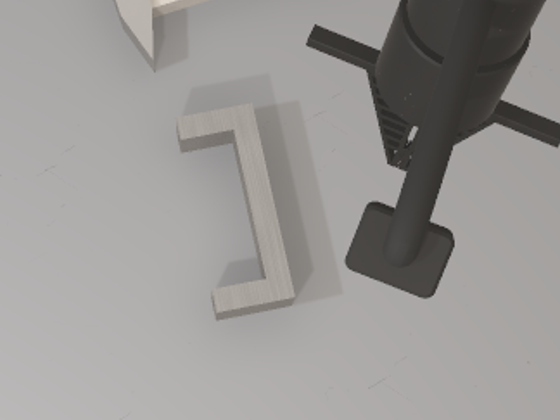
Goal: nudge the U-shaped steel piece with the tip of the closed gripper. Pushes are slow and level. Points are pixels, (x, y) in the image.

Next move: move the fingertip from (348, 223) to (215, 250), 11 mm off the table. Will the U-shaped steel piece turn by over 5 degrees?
Yes.
